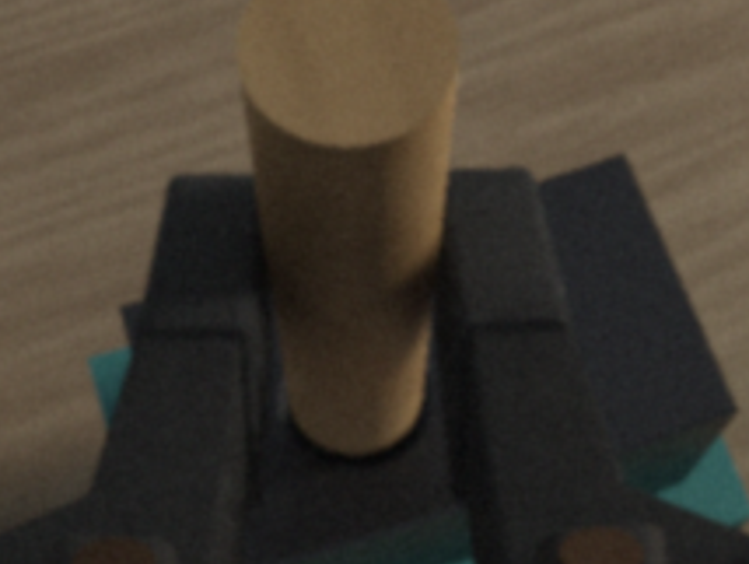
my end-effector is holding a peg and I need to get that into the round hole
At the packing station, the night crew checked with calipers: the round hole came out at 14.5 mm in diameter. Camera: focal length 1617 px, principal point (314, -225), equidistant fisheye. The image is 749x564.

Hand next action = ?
It's lined up and straight, so guide it straight in.
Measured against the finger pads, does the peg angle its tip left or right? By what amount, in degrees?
0°
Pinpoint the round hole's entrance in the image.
(354, 398)
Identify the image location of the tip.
(354, 390)
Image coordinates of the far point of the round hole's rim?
(353, 335)
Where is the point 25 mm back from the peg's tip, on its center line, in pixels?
(353, 314)
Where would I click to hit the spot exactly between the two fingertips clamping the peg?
(352, 259)
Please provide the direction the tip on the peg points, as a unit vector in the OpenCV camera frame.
[0.03, 0.61, 0.79]
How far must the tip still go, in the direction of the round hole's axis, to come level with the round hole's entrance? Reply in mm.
3.4 mm
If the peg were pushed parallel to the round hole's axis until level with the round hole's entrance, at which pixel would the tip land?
(355, 398)
